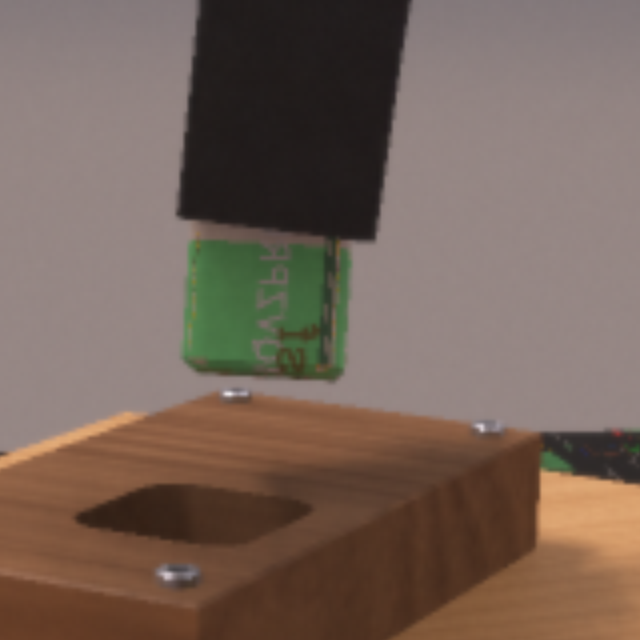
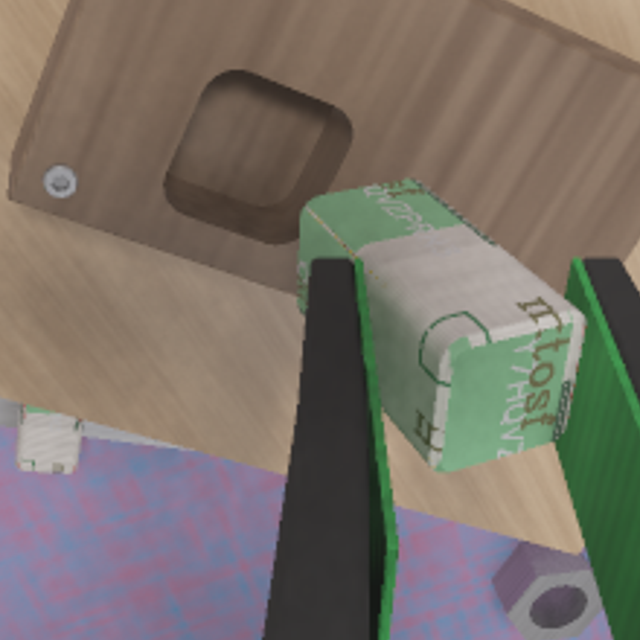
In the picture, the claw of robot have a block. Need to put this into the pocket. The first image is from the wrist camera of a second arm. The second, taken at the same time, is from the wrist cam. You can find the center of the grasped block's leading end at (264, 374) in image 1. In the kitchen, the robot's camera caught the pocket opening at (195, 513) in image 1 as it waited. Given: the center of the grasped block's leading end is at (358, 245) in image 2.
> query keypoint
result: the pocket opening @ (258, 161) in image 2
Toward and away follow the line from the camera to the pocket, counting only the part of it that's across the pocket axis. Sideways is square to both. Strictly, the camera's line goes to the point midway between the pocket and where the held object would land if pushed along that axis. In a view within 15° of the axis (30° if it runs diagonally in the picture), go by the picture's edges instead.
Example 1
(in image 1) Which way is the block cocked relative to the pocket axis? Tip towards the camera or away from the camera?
towards
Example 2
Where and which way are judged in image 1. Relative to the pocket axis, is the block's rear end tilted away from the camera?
yes
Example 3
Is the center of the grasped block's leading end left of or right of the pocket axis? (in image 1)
right
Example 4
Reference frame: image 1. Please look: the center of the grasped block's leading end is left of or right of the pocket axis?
right
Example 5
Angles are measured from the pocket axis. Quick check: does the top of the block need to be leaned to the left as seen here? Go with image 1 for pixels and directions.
Yes.
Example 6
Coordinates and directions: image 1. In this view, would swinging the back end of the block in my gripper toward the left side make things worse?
No
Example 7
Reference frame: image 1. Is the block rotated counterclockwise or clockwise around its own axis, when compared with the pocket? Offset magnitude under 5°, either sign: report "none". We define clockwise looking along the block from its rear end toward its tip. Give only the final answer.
counterclockwise
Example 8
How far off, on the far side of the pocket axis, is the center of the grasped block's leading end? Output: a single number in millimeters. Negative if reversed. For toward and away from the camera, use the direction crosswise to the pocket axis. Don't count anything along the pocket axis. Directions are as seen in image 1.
+10.4
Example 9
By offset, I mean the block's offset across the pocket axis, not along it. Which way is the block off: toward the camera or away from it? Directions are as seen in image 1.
Away from the camera, 10.4 mm.
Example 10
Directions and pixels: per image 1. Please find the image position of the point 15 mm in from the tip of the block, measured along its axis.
(272, 242)
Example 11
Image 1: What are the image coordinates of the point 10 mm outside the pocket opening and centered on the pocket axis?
(195, 424)
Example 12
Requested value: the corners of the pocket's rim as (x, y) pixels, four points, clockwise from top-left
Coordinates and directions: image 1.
(56, 522), (161, 479), (329, 504), (233, 550)
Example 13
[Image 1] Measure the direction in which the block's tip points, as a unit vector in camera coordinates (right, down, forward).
[-0.06, 0.99, 0.14]
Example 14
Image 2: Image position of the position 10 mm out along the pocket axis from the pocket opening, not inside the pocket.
(269, 192)
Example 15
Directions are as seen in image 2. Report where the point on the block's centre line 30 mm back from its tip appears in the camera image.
(484, 370)
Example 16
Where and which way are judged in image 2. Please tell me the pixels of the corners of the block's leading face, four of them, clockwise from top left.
(303, 201), (416, 180), (407, 286), (300, 310)
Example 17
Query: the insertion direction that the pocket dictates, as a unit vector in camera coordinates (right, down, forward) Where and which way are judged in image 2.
[-0.15, -0.51, 0.85]
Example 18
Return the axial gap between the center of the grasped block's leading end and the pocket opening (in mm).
13.6 mm
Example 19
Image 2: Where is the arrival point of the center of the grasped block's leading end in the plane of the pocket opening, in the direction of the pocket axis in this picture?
(336, 201)
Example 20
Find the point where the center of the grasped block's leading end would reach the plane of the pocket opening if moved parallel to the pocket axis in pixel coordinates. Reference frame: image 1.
(262, 490)
